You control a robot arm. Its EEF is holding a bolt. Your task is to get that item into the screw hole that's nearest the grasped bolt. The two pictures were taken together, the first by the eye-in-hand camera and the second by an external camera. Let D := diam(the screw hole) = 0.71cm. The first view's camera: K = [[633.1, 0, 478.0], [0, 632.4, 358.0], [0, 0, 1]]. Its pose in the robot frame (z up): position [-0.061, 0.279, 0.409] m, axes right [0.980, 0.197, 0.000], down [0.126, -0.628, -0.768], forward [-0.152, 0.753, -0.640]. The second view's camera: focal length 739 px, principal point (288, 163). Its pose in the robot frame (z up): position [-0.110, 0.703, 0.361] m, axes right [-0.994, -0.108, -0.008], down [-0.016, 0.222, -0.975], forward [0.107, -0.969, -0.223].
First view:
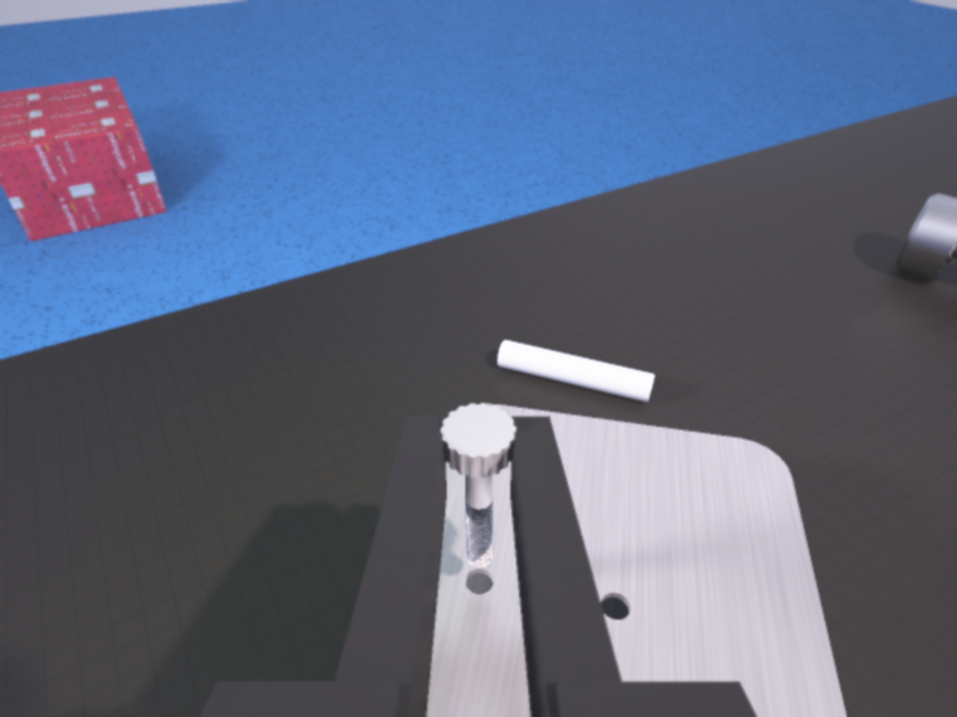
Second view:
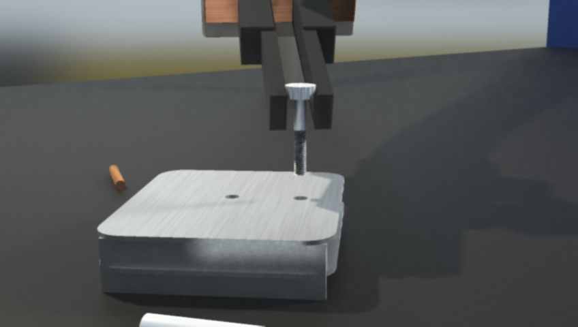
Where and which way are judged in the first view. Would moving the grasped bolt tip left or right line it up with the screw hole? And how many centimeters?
0.00 cm

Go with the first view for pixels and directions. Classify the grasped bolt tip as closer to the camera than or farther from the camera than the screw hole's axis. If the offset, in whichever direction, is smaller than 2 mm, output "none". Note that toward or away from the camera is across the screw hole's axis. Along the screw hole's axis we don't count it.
none
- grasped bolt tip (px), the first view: (479, 556)
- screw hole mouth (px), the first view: (479, 581)
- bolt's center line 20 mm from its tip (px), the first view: (479, 503)
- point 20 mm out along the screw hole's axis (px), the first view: (479, 533)
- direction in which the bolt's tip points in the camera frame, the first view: [0.01, 0.77, 0.64]
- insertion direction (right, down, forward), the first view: [0.00, 0.77, 0.64]
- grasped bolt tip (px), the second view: (300, 174)
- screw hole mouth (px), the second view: (300, 198)
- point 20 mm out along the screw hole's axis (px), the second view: (300, 157)
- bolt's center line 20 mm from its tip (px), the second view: (300, 133)
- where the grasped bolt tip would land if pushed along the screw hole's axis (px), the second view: (300, 197)
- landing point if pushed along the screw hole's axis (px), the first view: (479, 582)
